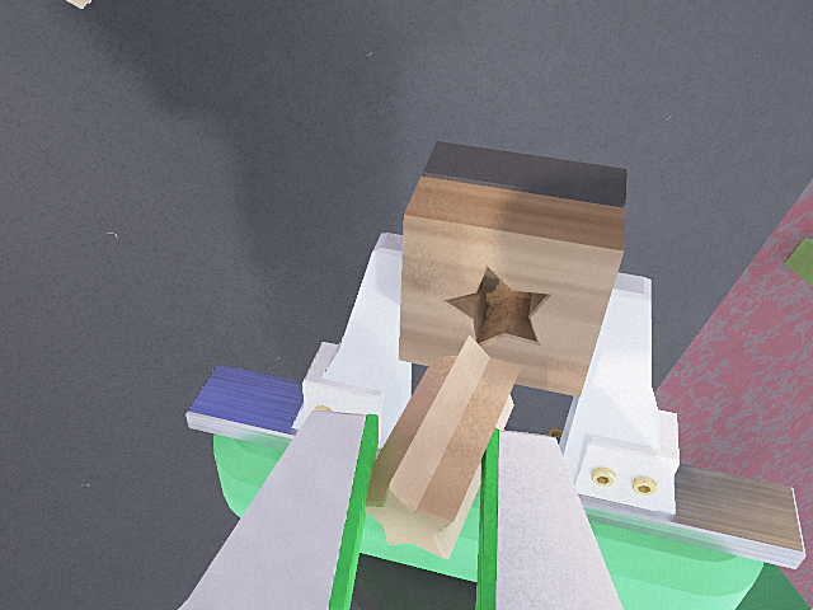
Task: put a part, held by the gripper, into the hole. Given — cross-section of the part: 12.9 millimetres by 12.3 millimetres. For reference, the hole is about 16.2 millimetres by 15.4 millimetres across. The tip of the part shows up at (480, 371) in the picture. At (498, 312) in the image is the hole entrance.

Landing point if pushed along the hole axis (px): (497, 299)
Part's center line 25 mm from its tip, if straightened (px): (443, 527)
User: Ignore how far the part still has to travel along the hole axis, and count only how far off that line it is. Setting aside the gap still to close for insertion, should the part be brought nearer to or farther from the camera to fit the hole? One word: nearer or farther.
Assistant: farther
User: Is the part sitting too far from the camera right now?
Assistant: No
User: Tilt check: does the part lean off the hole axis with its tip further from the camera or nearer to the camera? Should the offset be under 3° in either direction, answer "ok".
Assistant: ok
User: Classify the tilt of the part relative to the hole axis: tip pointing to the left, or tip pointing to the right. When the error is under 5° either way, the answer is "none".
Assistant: Right
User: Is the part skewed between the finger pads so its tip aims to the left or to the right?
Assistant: Right
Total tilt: 10°
